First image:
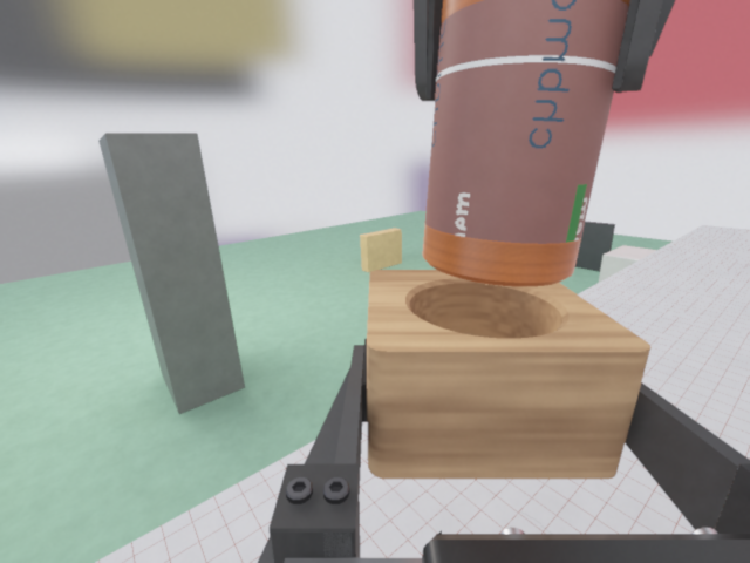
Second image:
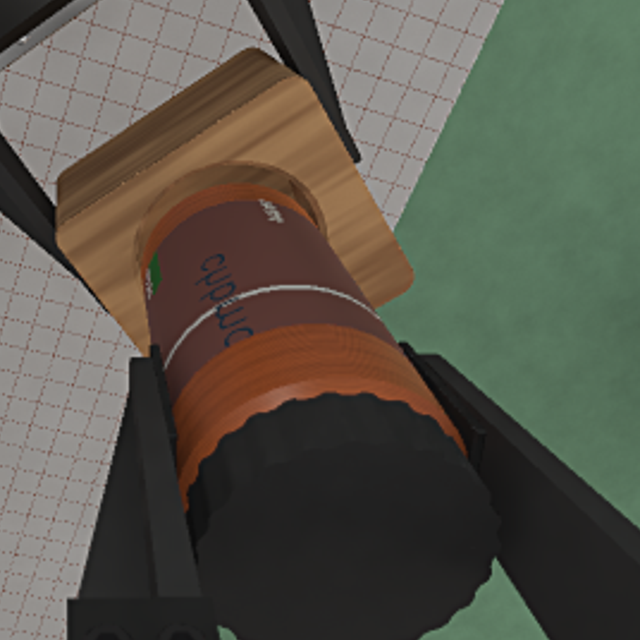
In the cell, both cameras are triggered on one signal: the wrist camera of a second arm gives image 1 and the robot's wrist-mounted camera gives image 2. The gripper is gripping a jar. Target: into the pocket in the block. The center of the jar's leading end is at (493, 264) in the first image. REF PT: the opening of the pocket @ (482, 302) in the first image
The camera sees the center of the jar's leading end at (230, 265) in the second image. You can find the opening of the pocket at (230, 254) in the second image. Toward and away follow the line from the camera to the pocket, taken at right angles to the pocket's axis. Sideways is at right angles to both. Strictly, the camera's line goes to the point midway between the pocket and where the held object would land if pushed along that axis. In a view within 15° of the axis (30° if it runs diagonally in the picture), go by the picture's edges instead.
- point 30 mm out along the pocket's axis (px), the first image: (490, 227)
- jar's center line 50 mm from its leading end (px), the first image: (515, 116)
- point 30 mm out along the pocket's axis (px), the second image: (252, 300)
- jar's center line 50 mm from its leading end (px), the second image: (269, 364)
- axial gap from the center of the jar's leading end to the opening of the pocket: 17.3 mm
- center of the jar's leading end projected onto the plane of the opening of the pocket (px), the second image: (218, 240)
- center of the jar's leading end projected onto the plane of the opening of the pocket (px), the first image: (488, 308)
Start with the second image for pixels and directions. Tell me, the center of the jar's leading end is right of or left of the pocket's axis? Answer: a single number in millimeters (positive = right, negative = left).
-1.3
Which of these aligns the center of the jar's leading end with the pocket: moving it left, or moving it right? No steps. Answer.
right
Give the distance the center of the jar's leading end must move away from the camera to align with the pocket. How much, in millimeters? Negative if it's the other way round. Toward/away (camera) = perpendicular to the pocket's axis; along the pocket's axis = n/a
6.1
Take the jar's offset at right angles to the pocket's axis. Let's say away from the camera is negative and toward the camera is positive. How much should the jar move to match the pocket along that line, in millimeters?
-6.1 mm
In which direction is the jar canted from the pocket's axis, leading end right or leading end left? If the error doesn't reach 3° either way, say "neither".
neither
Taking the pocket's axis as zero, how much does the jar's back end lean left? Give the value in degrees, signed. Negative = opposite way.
2
